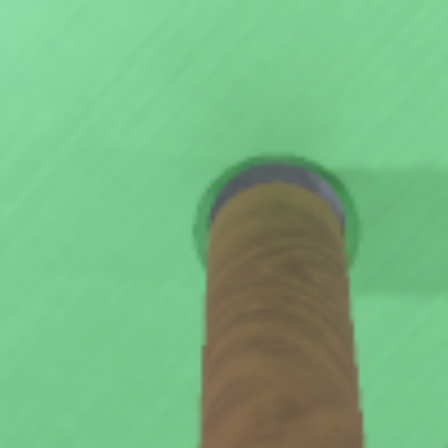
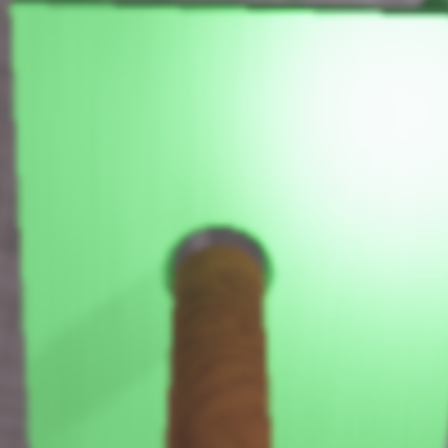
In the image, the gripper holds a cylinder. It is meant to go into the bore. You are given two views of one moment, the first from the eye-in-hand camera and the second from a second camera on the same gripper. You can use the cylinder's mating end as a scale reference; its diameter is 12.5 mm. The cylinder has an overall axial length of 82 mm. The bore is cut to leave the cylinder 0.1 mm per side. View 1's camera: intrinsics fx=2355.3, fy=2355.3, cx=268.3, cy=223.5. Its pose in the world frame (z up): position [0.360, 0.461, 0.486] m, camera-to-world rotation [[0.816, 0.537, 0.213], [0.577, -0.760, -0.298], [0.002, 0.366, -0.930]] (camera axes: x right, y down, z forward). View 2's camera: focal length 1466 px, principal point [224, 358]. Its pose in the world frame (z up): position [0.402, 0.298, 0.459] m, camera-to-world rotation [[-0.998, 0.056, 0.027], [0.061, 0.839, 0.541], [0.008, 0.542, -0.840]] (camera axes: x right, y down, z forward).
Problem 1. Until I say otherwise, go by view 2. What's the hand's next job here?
It's lined up and straight, so guide it straight in.
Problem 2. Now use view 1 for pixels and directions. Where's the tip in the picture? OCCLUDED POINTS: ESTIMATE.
[276, 244]
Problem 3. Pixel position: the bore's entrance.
[276, 232]
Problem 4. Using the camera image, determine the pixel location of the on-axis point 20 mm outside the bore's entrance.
[278, 320]
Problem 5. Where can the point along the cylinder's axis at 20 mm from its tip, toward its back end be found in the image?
[278, 335]
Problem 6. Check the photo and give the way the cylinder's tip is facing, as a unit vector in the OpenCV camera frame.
[-0.01, -0.37, 0.93]
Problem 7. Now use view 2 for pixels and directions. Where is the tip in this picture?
[219, 283]
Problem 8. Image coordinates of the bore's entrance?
[218, 273]
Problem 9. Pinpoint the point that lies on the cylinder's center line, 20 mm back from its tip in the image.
[218, 364]
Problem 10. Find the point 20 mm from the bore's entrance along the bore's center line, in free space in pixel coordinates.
[219, 352]
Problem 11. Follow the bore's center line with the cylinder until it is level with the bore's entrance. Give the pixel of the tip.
[218, 273]
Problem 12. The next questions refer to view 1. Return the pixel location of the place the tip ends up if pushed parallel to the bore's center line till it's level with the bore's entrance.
[275, 232]
